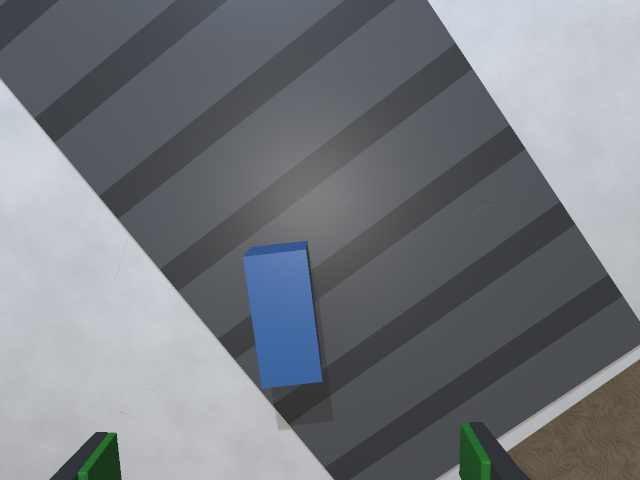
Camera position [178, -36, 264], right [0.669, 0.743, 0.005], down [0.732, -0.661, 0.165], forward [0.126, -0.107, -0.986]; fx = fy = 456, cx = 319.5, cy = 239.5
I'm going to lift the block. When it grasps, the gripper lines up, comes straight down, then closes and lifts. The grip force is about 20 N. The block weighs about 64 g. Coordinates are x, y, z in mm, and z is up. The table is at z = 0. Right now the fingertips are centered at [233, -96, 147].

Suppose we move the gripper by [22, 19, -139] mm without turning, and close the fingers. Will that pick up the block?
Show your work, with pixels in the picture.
Open fingertips: [272, 311] and [435, 307]
Their height above the table: 8 mm
Way in: a finger hits the block at [268, 336].
Answer: No

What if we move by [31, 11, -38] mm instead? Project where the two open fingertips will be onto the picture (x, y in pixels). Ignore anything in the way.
[245, 429] and [504, 423]

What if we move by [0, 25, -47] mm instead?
[219, 339] and [473, 332]
